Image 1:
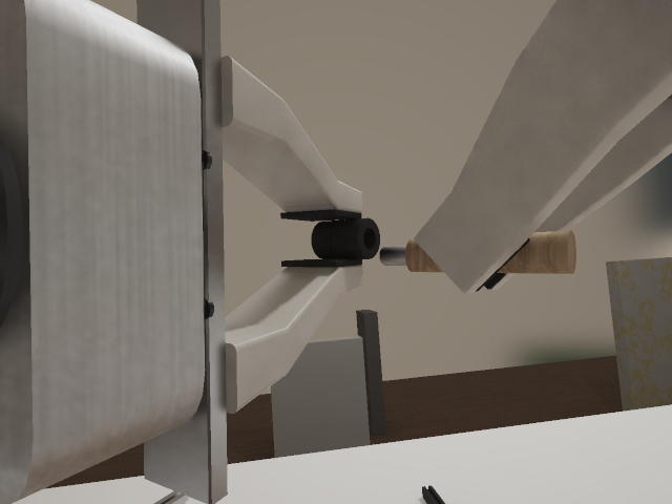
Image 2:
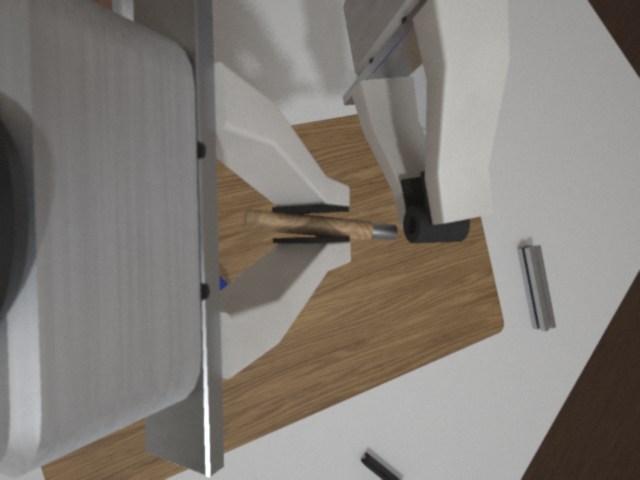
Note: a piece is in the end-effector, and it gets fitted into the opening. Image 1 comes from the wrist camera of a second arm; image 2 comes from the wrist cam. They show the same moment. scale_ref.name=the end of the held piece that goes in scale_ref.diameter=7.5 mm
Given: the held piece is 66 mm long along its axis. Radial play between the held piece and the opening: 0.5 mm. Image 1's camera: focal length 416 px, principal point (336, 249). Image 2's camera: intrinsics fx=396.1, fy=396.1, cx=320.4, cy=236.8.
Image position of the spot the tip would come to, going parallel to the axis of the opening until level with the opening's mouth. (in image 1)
(374, 256)

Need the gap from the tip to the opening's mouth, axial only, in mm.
5

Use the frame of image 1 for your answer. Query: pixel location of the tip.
(384, 255)

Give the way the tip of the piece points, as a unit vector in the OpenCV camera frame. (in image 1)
[-0.72, 0.03, 0.69]

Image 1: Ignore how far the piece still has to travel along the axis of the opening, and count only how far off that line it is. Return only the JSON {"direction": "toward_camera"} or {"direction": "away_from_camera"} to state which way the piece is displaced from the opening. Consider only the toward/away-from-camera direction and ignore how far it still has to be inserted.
{"direction": "away_from_camera"}

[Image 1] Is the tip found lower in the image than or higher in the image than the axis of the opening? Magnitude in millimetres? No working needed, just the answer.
7 mm lower

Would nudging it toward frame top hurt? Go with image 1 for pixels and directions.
No

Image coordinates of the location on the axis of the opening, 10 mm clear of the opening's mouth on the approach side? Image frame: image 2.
(389, 225)

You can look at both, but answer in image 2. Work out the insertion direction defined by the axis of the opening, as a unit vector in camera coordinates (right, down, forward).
[0.96, -0.02, 0.26]

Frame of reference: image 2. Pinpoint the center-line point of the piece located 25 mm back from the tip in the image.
(341, 228)

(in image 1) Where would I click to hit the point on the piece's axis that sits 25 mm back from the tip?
(442, 254)

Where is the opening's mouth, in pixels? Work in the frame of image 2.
(411, 224)

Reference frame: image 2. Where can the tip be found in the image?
(394, 232)

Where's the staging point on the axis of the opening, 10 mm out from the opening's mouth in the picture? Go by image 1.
(392, 237)

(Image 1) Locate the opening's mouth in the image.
(369, 238)

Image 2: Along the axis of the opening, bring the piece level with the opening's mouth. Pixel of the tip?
(404, 232)

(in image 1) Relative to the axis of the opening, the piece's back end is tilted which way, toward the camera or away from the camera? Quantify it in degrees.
6 degrees toward

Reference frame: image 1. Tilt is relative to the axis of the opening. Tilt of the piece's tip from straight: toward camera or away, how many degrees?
Away, 6°
